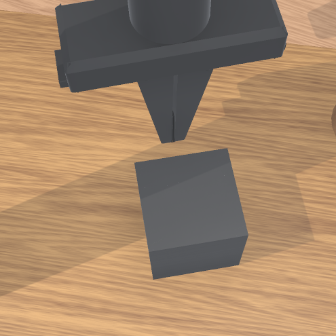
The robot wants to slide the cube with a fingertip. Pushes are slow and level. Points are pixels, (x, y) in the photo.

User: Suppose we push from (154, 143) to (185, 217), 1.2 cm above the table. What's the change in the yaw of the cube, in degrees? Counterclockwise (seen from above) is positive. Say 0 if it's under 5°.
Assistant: 0
